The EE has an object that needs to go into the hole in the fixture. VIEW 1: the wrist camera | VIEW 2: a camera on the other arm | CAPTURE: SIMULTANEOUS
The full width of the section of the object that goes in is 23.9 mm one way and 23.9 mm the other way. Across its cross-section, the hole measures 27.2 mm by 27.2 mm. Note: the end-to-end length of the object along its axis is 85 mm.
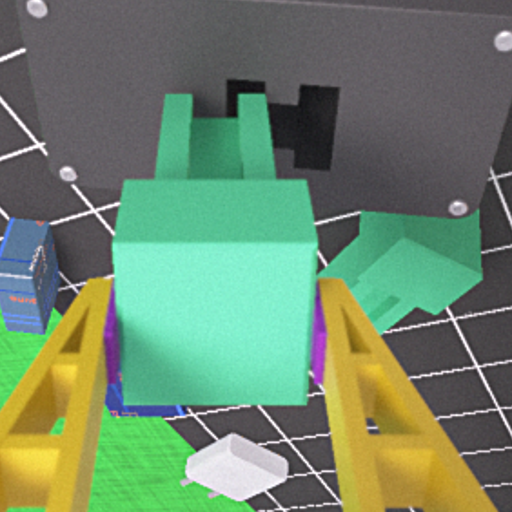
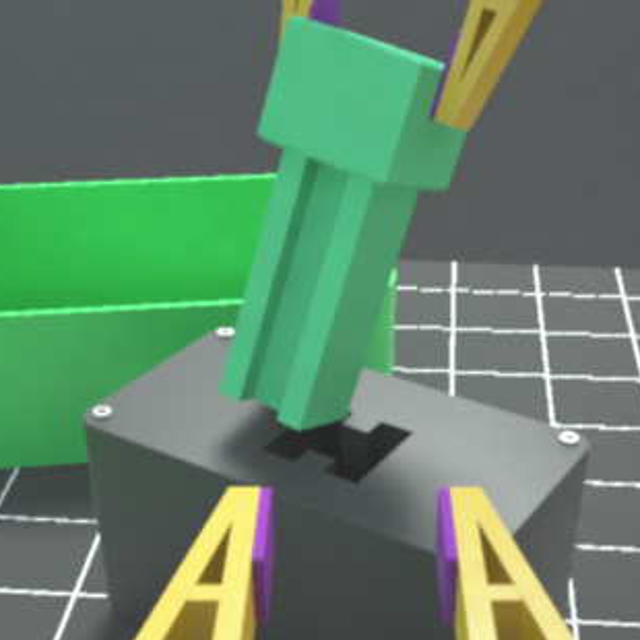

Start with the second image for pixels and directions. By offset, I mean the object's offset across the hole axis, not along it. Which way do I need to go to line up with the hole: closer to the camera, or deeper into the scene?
Closer to the camera.

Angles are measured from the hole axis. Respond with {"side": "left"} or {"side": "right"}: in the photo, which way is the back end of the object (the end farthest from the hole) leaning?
{"side": "right"}

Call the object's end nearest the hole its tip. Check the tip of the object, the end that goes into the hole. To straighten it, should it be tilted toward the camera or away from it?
Away from it

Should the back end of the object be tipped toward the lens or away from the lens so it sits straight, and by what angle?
Toward the lens, 13°

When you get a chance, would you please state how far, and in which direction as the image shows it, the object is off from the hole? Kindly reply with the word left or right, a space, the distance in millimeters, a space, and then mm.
left 13.5 mm
